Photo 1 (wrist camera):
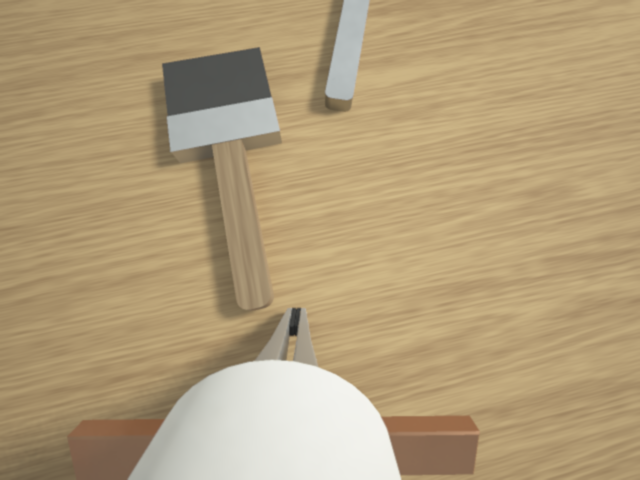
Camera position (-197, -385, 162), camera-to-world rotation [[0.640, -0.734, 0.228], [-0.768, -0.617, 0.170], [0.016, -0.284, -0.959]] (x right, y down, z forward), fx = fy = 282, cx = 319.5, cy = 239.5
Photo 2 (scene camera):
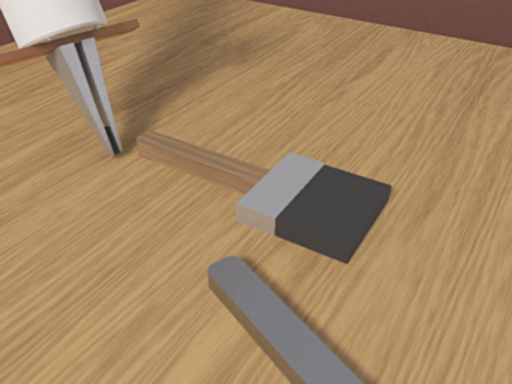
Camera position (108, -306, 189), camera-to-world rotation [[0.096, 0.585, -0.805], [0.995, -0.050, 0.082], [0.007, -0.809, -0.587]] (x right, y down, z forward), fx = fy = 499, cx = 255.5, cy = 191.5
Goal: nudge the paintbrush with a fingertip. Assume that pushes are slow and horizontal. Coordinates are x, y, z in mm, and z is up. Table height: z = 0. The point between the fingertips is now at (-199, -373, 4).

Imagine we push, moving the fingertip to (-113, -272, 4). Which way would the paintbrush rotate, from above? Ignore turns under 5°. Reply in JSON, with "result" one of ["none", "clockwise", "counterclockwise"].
{"result": "counterclockwise"}

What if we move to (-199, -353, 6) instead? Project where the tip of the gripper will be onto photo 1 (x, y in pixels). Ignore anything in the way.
(268, 287)
